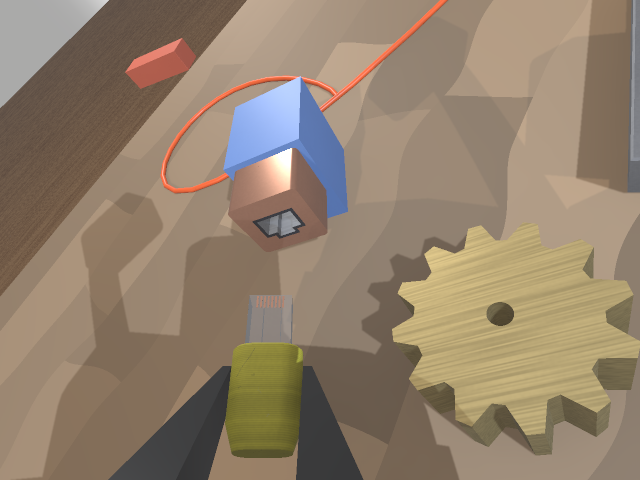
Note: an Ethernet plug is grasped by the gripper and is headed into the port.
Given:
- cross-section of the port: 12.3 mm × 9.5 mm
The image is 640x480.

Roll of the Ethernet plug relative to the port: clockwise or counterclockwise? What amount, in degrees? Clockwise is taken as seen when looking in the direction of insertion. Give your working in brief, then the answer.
Across its tip, its midline runs from [251, 300] to [292, 300]
Matched to the port, that would run from [254, 304] to [289, 295]
So it's rolled about 27° clockwise
So: clockwise, 27°

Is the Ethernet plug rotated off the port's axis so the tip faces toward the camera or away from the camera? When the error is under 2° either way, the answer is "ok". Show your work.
If it were straight, the Ethernet plug would be seen about 60° from end-on
It's seen about 61° from end-on
Its tail end leans 61 - 60 = 1° away from the camera, so its tip points toward the camera
So: ok
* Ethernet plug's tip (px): [271, 300]
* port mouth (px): [279, 223]
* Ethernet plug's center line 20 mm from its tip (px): [267, 370]
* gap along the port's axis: 28.8 mm
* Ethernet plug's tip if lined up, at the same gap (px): [274, 301]
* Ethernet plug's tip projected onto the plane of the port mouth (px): [277, 221]
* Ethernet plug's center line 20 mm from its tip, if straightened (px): [266, 370]
